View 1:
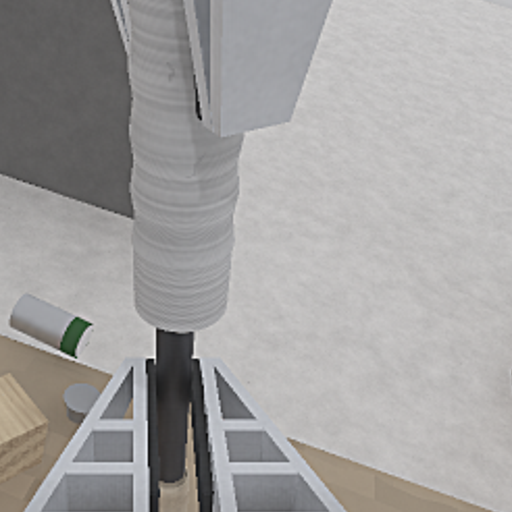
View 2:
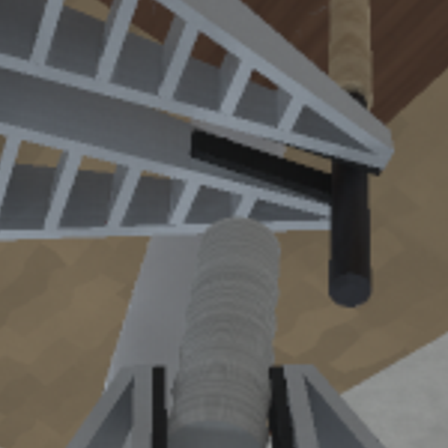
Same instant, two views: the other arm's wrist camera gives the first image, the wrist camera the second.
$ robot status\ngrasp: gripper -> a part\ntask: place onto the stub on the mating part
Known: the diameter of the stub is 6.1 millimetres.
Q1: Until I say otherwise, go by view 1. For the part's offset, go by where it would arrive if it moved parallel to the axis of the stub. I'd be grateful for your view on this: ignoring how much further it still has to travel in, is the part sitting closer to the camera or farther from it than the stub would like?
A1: closer

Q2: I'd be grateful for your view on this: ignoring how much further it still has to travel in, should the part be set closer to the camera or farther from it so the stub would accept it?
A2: farther
